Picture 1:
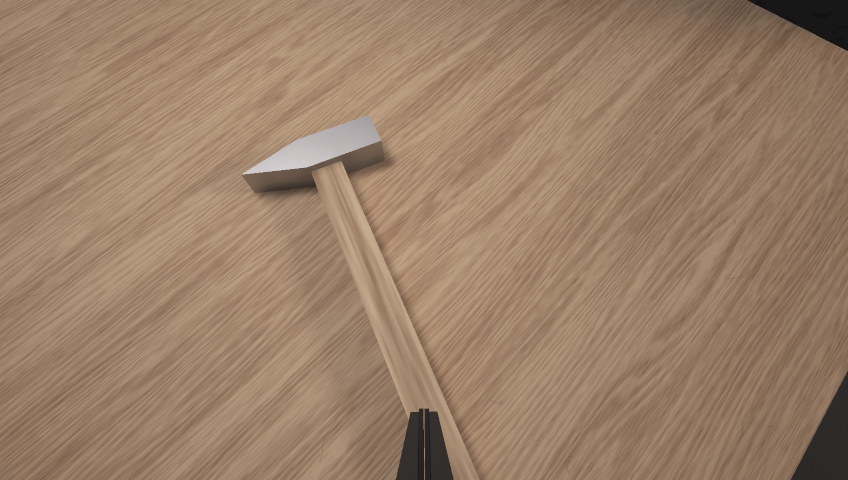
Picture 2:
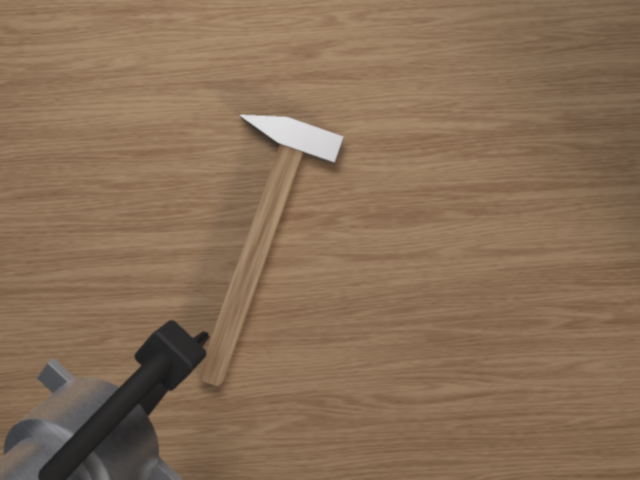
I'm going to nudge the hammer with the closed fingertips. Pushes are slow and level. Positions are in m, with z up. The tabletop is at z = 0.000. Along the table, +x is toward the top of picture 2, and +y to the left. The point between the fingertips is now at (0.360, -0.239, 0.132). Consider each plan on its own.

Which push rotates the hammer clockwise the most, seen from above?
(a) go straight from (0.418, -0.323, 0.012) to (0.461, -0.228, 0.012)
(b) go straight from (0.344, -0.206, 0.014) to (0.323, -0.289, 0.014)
(a)

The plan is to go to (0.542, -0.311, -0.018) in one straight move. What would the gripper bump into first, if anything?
The hammer

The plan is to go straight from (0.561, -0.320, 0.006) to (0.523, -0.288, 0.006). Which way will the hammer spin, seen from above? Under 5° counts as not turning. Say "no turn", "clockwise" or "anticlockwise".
anticlockwise

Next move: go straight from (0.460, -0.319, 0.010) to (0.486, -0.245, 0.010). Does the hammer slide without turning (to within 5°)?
No.

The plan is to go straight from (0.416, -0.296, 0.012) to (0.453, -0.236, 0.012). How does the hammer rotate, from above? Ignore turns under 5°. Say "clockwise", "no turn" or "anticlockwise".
clockwise

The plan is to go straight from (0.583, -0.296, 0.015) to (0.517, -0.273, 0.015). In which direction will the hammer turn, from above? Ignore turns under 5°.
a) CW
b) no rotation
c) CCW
c

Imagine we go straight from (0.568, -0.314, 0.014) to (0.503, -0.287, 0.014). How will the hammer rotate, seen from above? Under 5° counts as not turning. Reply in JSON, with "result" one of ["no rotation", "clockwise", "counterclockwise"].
{"result": "counterclockwise"}

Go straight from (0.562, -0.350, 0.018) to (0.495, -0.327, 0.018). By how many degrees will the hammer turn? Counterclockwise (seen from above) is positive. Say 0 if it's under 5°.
-42

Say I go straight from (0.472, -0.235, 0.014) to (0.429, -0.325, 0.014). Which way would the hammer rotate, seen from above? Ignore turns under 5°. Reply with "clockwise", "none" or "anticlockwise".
anticlockwise

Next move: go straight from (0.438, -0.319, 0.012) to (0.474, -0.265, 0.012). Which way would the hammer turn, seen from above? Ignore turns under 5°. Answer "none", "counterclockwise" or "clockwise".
clockwise

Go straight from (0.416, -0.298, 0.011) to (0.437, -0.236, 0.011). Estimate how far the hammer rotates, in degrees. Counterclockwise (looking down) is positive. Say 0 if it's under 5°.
-25
